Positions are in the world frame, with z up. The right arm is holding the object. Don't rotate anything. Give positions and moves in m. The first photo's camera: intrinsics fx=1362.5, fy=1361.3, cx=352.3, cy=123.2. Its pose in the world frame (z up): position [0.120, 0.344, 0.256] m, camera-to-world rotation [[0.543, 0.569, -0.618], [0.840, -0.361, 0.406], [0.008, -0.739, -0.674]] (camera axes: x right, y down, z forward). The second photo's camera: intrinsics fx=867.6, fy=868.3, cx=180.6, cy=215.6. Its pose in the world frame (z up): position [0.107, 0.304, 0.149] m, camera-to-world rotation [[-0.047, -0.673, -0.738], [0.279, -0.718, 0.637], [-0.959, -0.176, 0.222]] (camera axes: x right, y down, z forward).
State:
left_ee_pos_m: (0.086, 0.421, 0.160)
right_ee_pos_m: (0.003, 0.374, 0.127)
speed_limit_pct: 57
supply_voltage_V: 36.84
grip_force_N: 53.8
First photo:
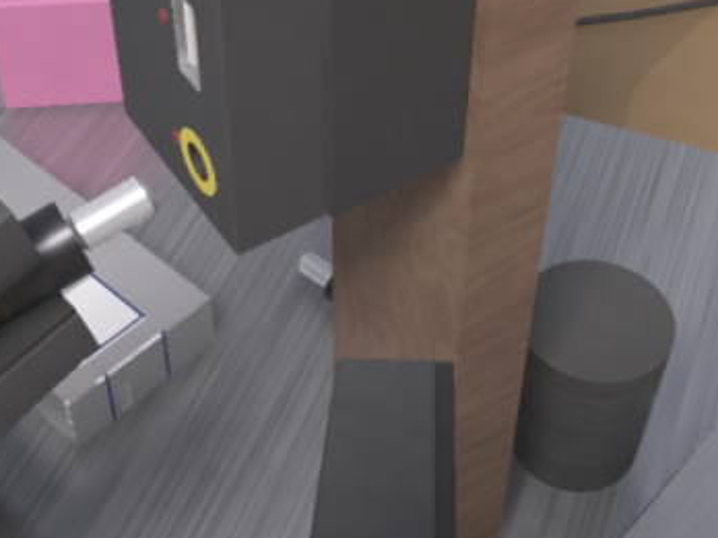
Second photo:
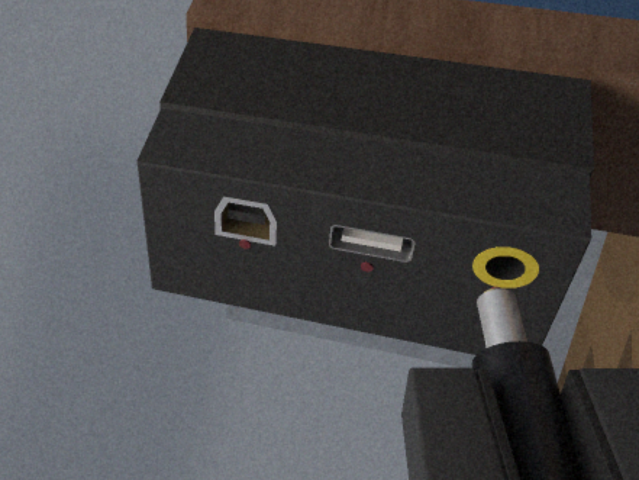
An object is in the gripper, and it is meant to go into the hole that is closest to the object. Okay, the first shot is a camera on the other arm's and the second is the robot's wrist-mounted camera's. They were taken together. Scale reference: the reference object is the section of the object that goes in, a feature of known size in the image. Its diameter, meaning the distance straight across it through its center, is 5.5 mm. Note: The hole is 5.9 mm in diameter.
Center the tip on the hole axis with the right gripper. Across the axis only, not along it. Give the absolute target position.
(0.000, 0.374, 0.125)

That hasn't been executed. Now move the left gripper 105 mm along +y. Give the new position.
(0.086, 0.526, 0.160)
